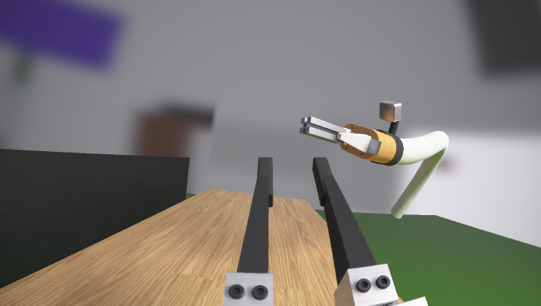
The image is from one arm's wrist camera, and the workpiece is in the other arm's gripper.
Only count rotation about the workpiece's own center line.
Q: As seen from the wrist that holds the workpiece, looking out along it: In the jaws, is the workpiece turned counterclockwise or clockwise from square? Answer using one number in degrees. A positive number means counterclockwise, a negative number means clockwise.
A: -15
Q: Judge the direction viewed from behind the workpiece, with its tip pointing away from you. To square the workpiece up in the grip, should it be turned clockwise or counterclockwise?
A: Counterclockwise
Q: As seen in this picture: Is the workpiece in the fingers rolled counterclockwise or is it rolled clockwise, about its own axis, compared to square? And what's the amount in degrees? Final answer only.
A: Counterclockwise, 15°
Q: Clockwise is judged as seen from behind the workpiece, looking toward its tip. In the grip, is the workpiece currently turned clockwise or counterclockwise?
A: Clockwise
